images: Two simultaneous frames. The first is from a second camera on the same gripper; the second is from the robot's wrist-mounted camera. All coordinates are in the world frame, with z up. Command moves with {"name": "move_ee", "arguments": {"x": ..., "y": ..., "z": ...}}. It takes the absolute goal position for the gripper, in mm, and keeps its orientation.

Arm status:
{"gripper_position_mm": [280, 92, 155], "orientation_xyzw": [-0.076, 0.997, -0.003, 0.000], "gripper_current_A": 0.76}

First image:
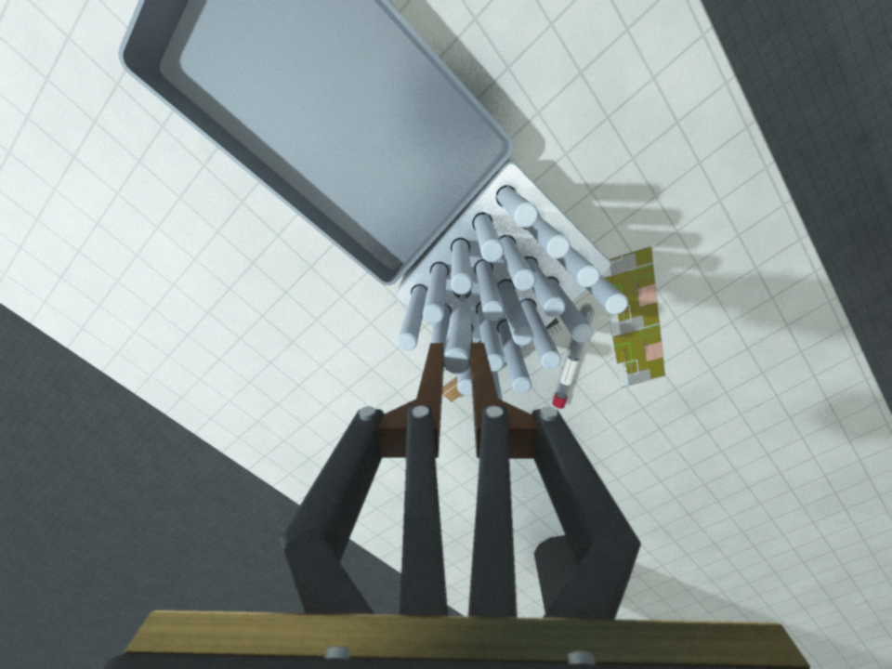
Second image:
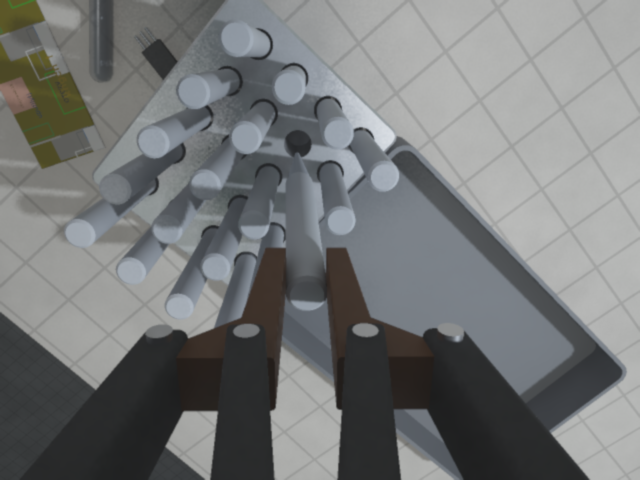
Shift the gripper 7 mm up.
{"name": "move_ee", "arguments": {"x": 280, "y": 92, "z": 162}}
